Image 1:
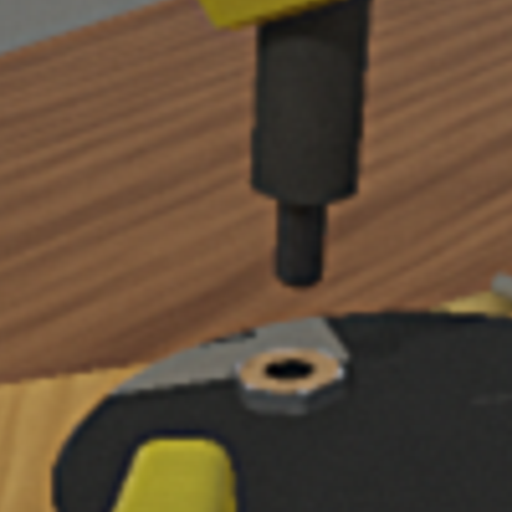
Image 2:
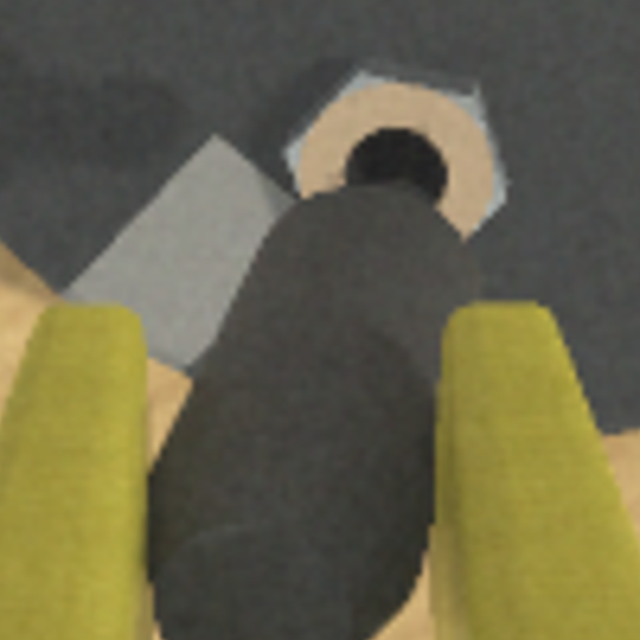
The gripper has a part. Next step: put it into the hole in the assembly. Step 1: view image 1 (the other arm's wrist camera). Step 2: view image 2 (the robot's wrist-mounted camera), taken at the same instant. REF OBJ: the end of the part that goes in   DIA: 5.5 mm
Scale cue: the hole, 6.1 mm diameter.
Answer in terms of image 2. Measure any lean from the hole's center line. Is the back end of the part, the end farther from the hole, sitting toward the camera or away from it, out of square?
Toward the camera
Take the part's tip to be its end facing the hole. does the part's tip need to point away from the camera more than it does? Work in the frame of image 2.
no
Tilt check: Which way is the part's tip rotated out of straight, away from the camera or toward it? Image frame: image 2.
The tip is rotated 4° away from the camera.
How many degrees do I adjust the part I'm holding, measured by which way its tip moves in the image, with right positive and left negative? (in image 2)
-4°
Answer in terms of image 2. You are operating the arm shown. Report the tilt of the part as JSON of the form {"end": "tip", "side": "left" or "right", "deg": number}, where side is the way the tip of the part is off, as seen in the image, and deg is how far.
{"end": "tip", "side": "right", "deg": 4}
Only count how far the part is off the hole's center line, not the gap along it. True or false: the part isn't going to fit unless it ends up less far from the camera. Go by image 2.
False
